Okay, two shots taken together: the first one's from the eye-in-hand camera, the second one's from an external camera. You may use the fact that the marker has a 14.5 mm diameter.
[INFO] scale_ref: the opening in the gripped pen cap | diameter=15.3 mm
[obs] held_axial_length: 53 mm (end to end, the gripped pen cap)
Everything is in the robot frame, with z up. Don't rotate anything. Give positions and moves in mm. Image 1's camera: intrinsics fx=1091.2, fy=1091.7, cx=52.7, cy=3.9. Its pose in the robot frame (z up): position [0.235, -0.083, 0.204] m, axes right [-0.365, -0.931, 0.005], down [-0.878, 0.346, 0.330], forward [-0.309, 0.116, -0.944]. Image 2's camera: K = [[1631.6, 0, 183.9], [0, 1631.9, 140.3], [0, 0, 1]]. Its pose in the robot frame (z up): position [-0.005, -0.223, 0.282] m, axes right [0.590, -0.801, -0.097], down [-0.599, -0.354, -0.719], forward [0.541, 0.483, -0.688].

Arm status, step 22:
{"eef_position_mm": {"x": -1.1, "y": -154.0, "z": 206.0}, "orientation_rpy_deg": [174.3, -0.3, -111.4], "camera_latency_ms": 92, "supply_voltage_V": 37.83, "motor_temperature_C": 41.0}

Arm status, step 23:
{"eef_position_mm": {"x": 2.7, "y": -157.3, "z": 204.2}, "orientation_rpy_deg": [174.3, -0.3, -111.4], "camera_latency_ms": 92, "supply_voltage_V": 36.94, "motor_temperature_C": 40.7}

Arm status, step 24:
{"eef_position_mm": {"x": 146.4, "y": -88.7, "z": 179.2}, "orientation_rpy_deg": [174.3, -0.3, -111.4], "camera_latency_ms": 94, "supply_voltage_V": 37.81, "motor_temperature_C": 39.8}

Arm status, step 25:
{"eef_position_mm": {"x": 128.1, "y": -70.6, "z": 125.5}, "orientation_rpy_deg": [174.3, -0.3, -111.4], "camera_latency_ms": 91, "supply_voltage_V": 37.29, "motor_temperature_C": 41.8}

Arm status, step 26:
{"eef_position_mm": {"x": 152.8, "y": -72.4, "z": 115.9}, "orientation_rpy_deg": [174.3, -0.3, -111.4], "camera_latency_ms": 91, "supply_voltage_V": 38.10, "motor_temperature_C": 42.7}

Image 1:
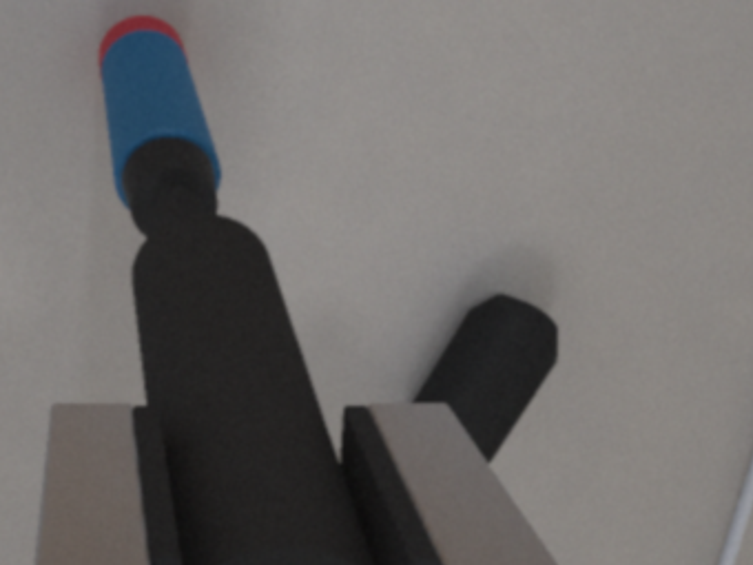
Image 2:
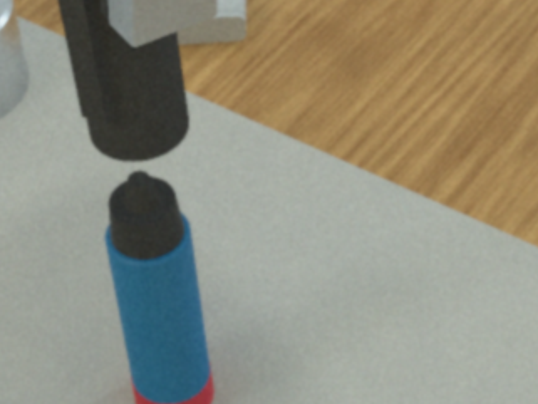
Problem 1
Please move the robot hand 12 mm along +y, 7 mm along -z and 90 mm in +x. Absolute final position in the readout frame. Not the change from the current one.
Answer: {"x": 242.8, "y": -60.4, "z": 108.9}
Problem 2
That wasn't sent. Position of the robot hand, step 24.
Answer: {"x": 146.4, "y": -88.7, "z": 179.2}
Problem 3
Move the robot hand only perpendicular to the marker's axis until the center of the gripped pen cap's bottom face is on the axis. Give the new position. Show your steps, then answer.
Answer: Now at {"x": 152.8, "y": -72.4, "z": 115.9}
Move by {"x": -0.6, "y": 1.7, "z": 0.0}
x: 152.8 - 0.6 = 152.2
y: -72.4 + 1.7 = -70.7
z: 115.9 + 0.0 = 115.9
Final answer: {"x": 152.2, "y": -70.7, "z": 115.9}
